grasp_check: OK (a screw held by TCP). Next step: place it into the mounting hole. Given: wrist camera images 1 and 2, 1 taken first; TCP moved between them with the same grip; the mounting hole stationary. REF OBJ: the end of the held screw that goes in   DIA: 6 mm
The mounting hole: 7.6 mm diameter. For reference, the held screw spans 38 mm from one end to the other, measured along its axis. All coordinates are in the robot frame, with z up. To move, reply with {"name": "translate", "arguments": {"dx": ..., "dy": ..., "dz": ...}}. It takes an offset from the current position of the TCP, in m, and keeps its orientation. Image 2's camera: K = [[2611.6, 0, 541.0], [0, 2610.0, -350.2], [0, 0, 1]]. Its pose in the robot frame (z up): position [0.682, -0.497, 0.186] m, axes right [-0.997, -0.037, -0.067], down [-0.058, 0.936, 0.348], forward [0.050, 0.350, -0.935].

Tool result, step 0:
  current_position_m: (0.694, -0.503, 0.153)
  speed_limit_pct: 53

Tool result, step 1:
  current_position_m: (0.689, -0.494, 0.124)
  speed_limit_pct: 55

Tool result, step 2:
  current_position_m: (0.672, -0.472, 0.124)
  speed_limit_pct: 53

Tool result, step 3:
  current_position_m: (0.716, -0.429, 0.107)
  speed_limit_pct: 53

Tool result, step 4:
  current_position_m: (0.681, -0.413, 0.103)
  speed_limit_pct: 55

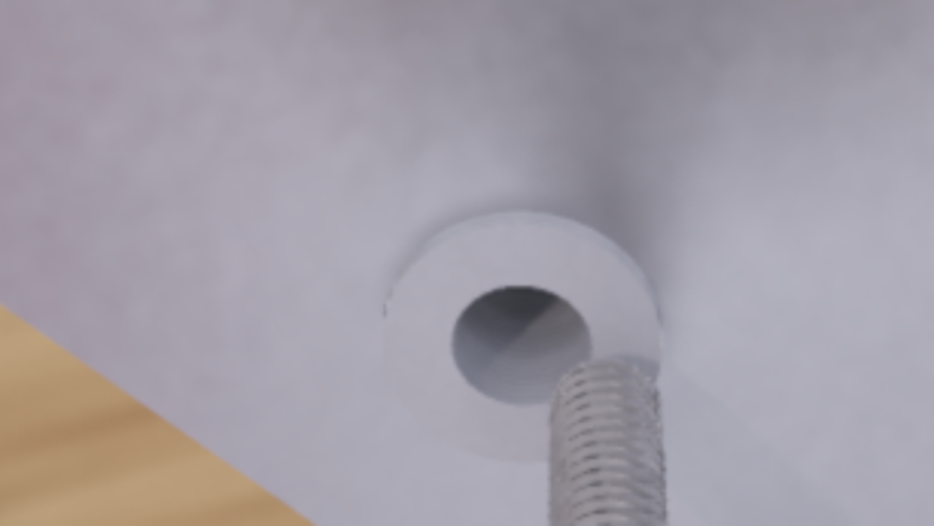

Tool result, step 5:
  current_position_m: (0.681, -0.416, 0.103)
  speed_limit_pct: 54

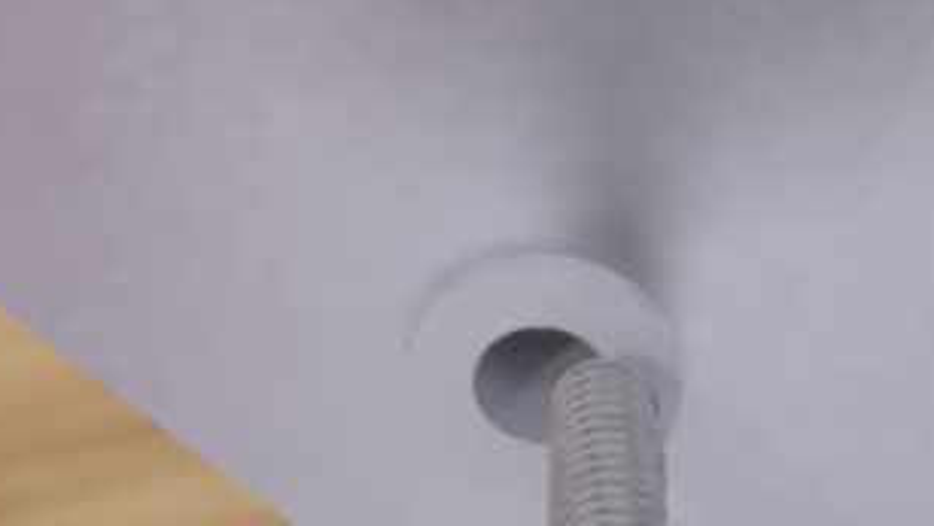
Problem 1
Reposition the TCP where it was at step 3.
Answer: {"name": "translate", "arguments": {"dx": 0.035, "dy": -0.013, "dz": 0.004}}

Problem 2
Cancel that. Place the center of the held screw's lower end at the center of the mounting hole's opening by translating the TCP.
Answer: {"name": "translate", "arguments": {"dx": 0.003, "dy": 0.001, "dz": -0.002}}

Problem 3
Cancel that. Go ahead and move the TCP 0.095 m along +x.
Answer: {"name": "translate", "arguments": {"dx": 0.095, "dy": 0.000, "dz": 0.000}}

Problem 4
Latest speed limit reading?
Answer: 54%
